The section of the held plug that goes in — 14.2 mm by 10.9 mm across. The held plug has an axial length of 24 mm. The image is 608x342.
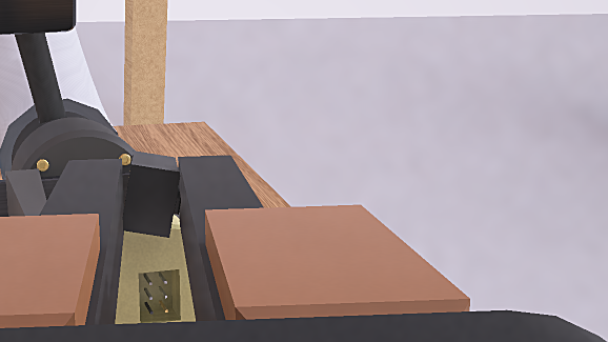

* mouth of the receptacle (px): (159, 297)
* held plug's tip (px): (150, 180)
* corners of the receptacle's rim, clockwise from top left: (138, 273), (179, 269), (180, 320), (140, 324)
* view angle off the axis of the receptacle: 23°
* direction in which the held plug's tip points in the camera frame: [-0.02, -0.20, 0.98]
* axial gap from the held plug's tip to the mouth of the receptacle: 4 mm
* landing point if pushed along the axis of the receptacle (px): (147, 177)
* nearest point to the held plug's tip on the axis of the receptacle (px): (162, 301)

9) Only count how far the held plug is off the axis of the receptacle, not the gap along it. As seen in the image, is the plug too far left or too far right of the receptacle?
Too far left

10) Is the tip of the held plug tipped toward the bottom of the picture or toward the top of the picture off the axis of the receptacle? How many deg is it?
0°

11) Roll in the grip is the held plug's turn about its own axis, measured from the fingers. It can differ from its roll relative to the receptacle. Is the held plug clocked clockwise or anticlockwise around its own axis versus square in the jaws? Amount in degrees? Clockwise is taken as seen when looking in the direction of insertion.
clockwise, 11°

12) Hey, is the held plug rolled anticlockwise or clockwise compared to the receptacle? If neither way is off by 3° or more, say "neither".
clockwise

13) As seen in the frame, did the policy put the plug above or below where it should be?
Above

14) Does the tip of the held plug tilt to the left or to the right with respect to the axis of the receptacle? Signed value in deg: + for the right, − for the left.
12

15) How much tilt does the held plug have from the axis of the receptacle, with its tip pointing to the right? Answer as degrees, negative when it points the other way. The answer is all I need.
12
